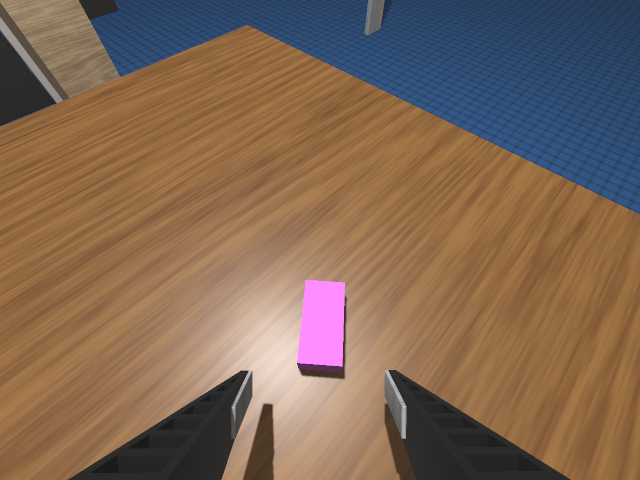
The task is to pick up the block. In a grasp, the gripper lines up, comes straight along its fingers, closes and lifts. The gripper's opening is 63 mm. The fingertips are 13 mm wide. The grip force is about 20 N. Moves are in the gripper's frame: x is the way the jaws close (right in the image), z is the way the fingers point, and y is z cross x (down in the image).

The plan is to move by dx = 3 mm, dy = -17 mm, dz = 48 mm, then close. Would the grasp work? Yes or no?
Yes
